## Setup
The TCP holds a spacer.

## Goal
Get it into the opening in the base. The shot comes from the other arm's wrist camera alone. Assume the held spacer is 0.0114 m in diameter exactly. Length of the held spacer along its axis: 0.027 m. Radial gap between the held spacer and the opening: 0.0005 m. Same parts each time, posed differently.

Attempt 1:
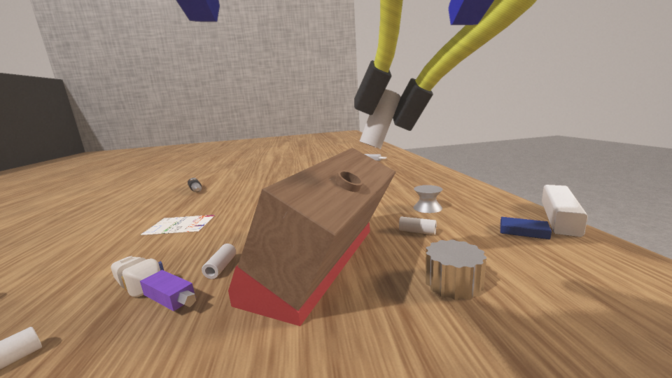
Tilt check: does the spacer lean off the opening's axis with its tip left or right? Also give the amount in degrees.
5° right
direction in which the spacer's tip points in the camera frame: [-0.34, 0.93, 0.15]

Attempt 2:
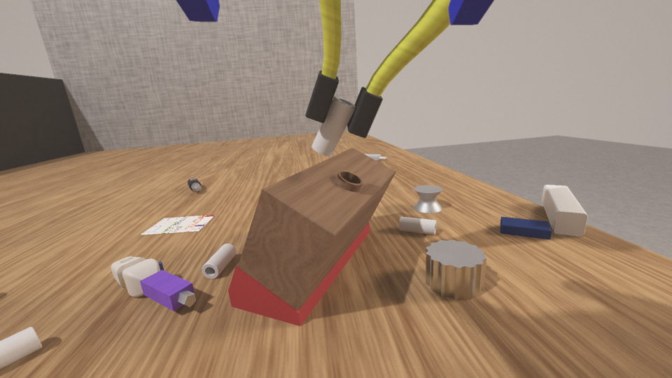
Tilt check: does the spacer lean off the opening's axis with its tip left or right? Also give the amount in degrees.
4° left
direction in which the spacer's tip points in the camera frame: [-0.43, 0.79, 0.43]

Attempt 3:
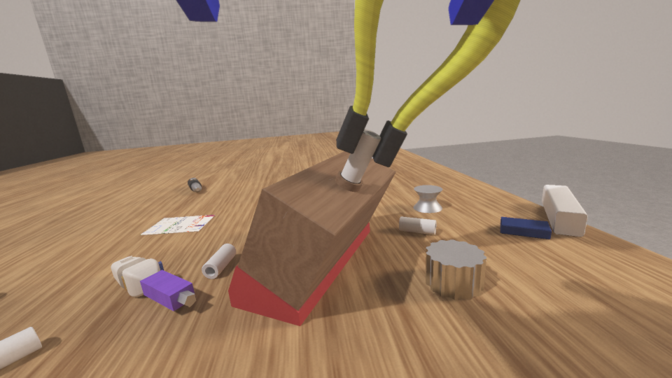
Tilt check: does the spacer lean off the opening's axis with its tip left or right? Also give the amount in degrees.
0°
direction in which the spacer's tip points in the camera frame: [-0.37, 0.82, 0.44]

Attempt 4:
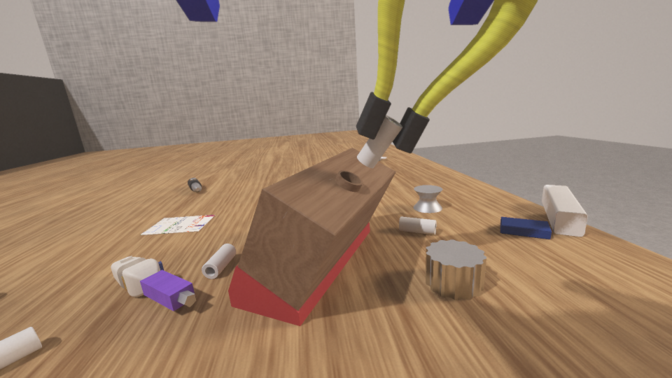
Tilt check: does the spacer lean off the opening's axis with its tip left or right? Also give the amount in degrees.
9° left
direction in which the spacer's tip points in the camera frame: [-0.50, 0.75, 0.43]
